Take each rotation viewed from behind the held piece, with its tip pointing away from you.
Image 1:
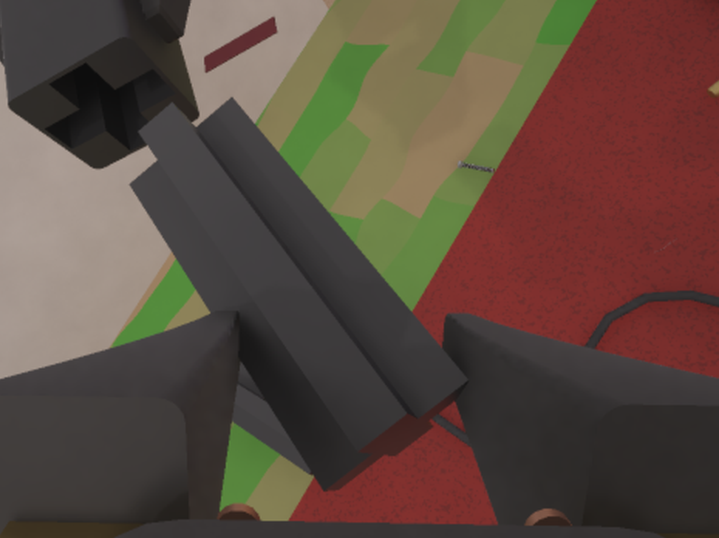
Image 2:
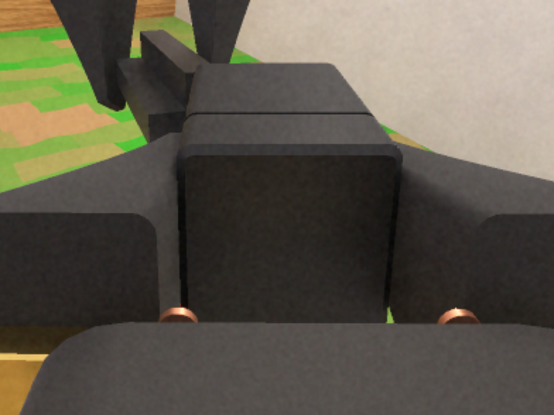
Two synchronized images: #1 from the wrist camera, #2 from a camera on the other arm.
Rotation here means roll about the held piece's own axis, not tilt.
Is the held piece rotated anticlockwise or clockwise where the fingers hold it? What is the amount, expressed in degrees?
24° anticlockwise
